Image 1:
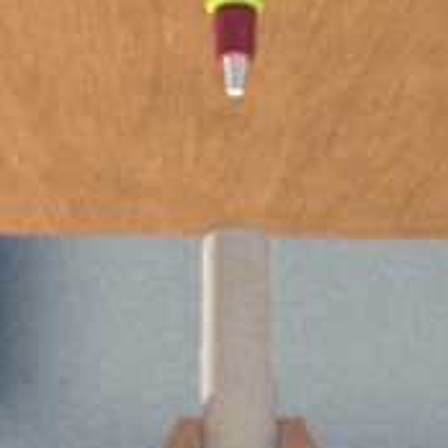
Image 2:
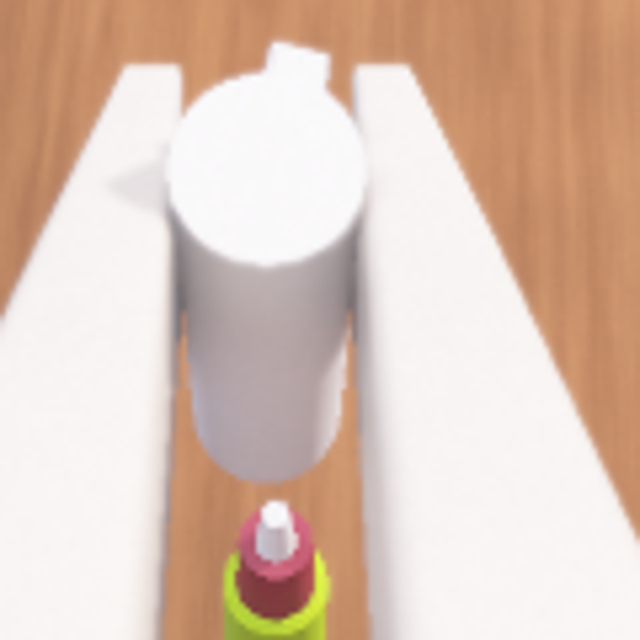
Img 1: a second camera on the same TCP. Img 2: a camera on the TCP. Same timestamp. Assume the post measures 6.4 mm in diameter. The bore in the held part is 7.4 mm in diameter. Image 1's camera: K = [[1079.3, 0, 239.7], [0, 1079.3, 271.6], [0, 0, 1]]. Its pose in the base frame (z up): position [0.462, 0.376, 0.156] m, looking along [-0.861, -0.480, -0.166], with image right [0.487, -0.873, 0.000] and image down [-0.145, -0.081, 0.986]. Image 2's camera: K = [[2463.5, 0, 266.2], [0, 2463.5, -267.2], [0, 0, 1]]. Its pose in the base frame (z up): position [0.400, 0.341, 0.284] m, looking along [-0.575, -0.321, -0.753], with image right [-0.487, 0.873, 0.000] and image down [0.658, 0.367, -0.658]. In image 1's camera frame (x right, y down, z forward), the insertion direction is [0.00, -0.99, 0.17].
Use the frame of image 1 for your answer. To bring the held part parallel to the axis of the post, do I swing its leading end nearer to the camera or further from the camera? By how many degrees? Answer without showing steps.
Nearer, 11.7°
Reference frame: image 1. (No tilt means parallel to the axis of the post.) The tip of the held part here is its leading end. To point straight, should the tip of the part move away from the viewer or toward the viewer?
toward
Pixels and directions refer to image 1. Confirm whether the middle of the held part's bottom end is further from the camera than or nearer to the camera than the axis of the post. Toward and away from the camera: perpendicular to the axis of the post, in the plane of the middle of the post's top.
Nearer
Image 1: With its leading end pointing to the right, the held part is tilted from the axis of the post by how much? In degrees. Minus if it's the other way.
0.0
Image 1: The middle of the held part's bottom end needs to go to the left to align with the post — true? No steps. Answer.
Yes
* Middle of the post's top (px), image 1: [235, 92]
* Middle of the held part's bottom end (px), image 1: [240, 239]
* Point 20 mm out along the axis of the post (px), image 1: [235, 227]
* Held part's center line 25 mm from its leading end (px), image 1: [240, 416]
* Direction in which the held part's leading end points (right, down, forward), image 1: [0.00, -0.93, 0.36]
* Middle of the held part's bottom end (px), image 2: [266, 409]
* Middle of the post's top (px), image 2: [275, 514]
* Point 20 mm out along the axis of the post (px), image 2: [276, 393]
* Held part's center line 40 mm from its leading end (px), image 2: [266, 222]
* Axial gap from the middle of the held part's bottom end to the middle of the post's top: 22.1 mm
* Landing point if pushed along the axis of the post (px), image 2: [266, 542]
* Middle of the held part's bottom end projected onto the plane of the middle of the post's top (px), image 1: [240, 87]
